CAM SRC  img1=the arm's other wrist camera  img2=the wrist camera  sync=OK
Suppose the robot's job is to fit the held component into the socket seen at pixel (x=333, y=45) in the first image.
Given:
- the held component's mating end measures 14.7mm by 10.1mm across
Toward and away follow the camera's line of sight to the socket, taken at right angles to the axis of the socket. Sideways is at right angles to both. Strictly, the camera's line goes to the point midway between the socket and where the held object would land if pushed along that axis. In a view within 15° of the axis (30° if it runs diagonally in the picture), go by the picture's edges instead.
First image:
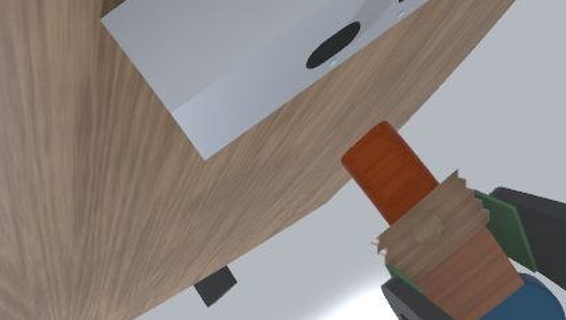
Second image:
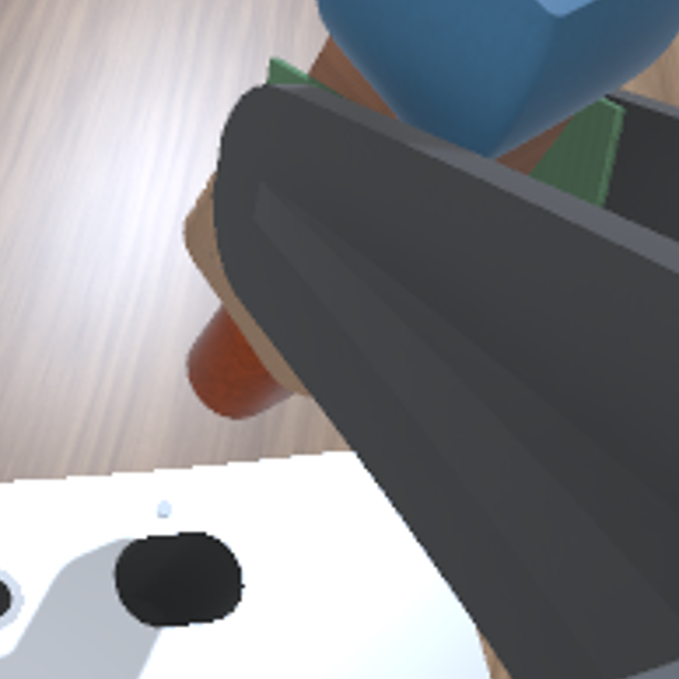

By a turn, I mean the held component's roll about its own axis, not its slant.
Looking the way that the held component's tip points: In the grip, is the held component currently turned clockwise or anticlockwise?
anticlockwise
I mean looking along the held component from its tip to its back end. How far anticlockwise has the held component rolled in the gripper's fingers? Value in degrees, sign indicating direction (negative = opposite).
-20
